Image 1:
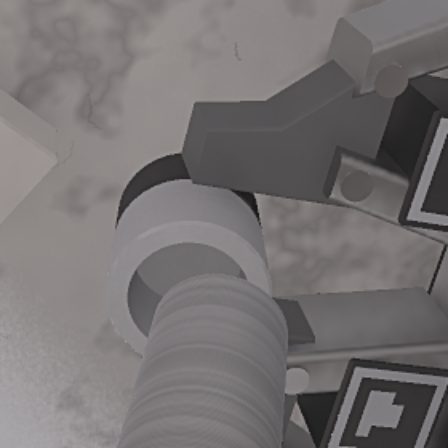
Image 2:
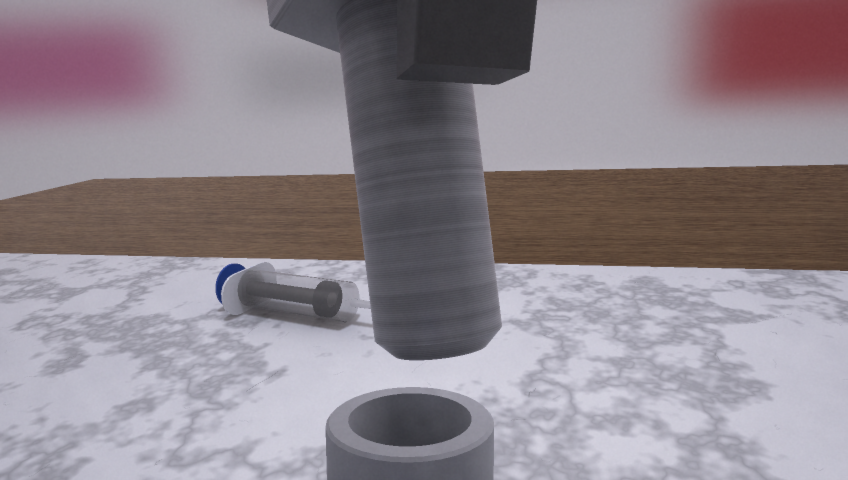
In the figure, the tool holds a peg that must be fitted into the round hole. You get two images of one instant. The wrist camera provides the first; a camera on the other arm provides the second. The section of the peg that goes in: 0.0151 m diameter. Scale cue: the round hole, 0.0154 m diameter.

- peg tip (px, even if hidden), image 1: (222, 320)
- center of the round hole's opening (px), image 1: (189, 298)
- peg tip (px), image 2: (440, 349)
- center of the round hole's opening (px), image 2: (410, 417)
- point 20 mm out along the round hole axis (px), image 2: (408, 258)
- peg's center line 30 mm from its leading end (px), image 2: (409, 96)
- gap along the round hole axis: 9.6 mm
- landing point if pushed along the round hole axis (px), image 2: (440, 427)
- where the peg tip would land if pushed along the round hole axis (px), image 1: (218, 277)
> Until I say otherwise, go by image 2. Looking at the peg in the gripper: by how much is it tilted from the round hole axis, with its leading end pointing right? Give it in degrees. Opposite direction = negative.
6.6
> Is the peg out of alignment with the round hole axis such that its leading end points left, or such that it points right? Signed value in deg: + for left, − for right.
-6.6
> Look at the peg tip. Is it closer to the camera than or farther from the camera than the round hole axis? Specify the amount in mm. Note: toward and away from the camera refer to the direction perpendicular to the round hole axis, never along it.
closer, 2.9 mm
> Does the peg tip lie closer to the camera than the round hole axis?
yes
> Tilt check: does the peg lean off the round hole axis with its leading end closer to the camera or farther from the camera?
closer
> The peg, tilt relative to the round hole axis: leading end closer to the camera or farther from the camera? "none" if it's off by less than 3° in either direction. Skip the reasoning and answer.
closer
